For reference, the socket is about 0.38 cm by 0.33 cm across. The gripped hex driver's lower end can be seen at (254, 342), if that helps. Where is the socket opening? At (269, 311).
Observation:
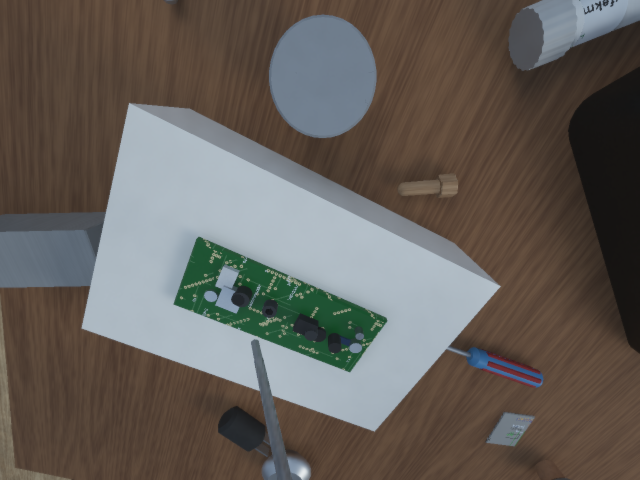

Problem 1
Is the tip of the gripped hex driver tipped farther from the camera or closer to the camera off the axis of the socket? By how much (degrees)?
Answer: 7 degrees farther
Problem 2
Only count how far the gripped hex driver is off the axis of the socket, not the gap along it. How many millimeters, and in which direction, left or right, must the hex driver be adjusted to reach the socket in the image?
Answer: 2.1 mm, right
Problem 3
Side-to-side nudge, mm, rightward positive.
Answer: 2.1 mm
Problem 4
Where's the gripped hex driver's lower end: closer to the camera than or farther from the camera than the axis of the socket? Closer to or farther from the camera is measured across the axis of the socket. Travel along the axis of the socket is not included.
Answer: farther
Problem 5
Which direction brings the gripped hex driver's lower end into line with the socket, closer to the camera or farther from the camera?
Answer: closer
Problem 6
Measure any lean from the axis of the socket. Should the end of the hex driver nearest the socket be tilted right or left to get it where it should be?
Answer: right
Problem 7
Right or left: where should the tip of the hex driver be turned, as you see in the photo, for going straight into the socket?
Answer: right
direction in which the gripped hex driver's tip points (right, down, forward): [-0.34, -0.36, 0.87]
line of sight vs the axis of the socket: 37 degrees
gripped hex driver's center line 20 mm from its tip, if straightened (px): (241, 385)
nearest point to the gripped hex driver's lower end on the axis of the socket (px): (260, 340)
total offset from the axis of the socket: 2.5 mm
